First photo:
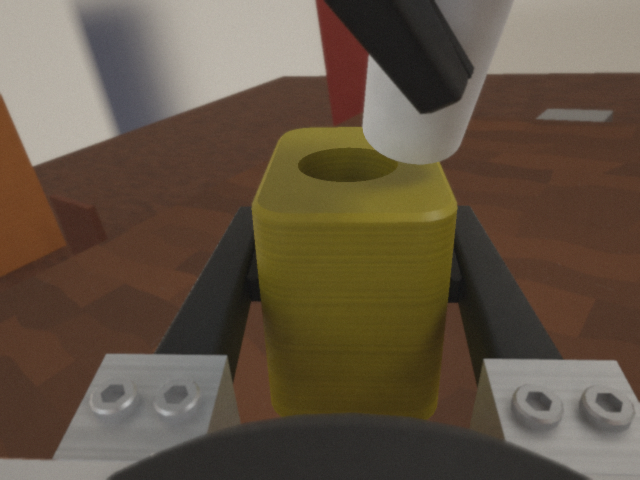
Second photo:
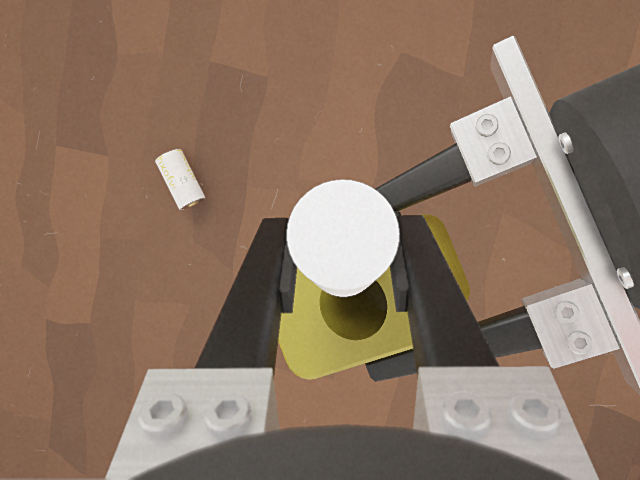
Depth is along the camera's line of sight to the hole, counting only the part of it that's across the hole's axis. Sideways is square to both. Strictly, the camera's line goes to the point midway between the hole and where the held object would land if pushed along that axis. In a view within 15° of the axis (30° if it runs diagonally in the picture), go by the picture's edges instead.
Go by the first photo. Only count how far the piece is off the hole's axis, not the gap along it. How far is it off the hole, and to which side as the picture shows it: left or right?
11.5 mm to the right

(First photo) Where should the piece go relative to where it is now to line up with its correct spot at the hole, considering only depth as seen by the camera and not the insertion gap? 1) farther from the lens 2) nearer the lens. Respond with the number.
1

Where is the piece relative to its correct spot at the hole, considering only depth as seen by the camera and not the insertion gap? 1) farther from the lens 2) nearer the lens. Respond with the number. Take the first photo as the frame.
2

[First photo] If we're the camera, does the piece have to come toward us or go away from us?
away from us

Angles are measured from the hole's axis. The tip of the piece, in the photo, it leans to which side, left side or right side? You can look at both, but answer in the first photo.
left

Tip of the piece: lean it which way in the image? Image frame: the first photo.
Right

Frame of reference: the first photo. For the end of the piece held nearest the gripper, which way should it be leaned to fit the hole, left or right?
left

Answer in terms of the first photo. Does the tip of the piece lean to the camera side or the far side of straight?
It leans to the far side, by 23°.

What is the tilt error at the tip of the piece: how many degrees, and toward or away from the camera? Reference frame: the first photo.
23° away from the camera

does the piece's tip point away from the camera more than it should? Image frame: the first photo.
yes
